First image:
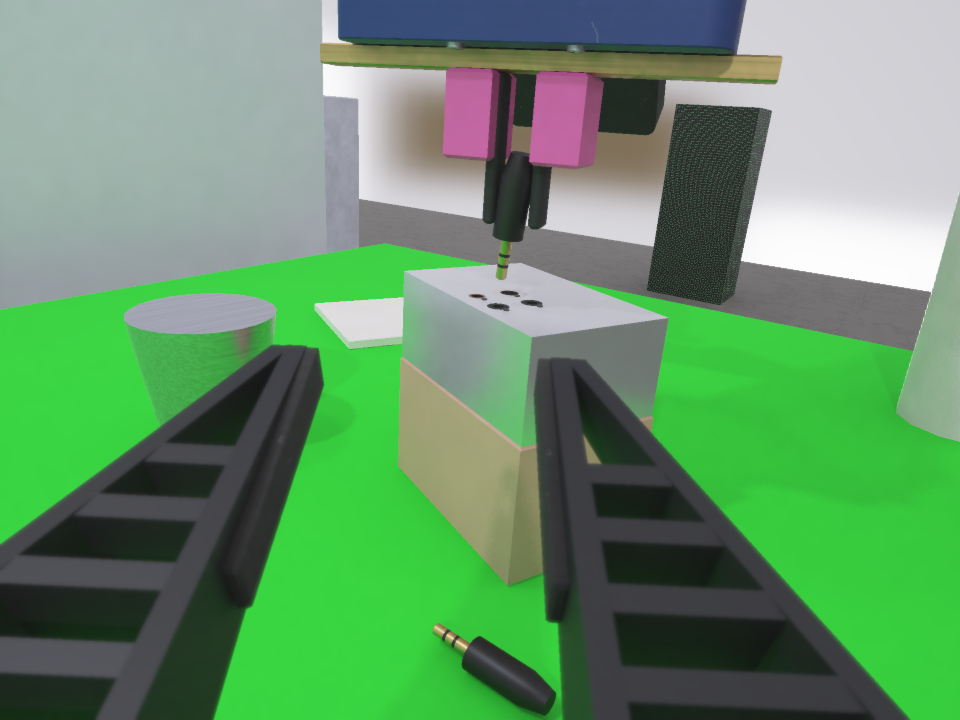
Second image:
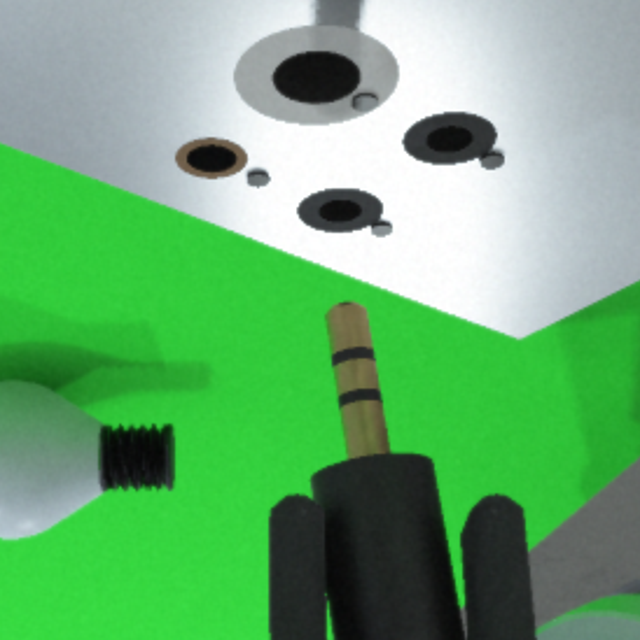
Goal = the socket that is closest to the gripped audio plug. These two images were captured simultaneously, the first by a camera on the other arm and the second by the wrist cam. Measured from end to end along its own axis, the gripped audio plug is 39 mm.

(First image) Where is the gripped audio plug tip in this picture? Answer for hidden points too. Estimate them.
(500, 278)

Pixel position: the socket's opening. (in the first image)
(498, 306)

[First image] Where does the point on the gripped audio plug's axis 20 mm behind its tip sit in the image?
(510, 217)

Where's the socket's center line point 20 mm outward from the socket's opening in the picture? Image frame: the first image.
(502, 245)

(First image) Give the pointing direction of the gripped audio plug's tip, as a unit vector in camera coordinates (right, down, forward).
[-0.14, 0.87, 0.47]

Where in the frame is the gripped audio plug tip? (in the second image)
(344, 307)

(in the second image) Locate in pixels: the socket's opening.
(340, 210)

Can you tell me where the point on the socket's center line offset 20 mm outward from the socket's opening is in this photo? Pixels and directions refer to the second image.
(348, 427)

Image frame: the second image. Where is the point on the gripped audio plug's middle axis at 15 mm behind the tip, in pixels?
(373, 484)

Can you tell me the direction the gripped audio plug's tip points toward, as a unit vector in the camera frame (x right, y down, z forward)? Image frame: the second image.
[-0.12, -0.91, 0.40]

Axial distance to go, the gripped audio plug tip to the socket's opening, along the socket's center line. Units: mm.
9 mm

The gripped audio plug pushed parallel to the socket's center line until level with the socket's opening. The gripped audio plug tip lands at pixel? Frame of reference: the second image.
(341, 210)

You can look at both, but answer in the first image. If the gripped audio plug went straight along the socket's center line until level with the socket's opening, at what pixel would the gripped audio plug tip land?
(498, 306)

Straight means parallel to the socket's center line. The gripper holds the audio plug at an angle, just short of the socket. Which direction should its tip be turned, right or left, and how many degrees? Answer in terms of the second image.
Right, 6.7 degrees

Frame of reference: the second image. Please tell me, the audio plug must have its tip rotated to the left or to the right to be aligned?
To the right.

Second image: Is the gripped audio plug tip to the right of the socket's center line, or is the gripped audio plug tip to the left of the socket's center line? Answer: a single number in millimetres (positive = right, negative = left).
0

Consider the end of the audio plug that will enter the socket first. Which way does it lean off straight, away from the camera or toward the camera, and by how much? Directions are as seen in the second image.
Toward the camera, 6.2°

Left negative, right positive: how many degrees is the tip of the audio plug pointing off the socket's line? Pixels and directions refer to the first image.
-4.9°
